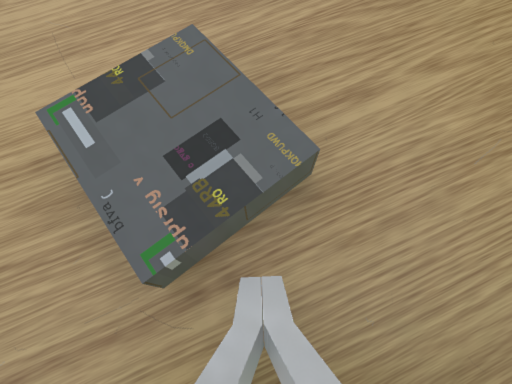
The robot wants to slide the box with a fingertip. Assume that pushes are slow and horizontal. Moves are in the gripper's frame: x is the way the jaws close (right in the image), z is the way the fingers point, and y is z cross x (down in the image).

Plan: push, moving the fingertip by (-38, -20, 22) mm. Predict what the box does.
It slides, and turns clockwise by about 15° (seen from above).

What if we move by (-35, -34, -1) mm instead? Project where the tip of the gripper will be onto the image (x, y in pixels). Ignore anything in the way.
(169, 226)
